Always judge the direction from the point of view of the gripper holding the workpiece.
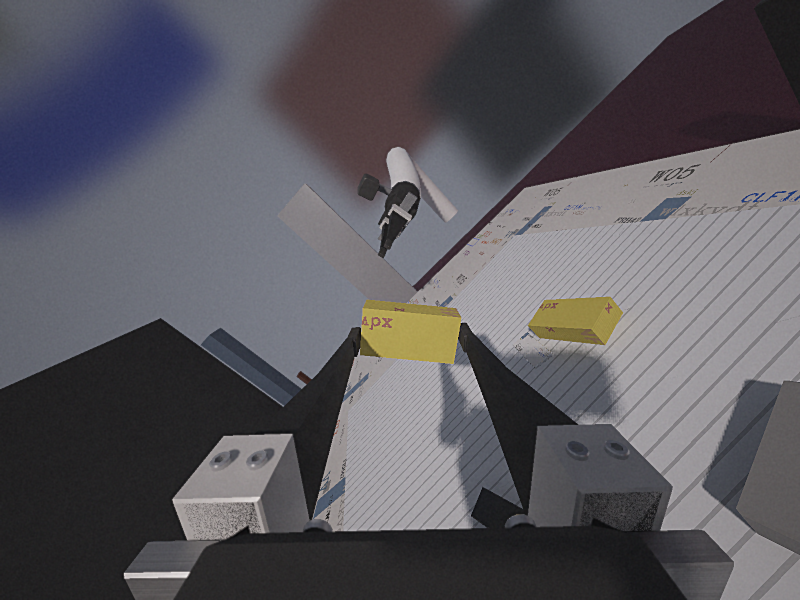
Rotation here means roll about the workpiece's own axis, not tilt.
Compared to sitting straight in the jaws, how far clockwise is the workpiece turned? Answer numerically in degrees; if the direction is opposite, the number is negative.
+8

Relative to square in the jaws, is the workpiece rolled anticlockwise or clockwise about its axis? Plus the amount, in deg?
clockwise, 8 degrees
